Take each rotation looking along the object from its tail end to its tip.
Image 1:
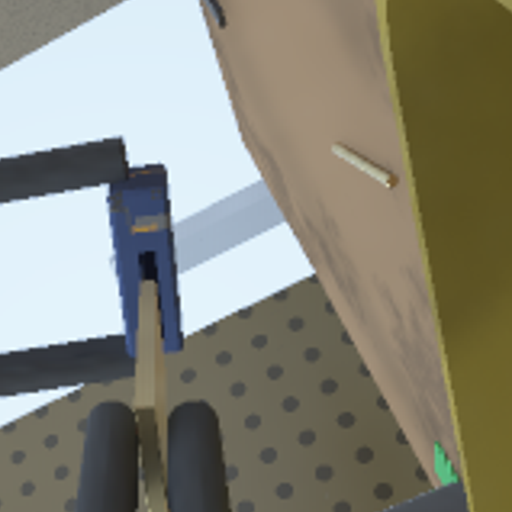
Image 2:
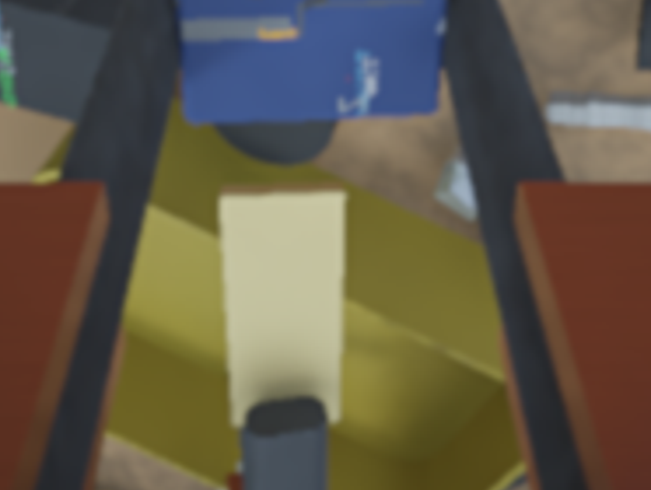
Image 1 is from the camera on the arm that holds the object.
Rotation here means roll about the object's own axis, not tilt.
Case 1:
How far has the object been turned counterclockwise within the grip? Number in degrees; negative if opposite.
+6
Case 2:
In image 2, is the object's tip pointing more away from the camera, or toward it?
toward
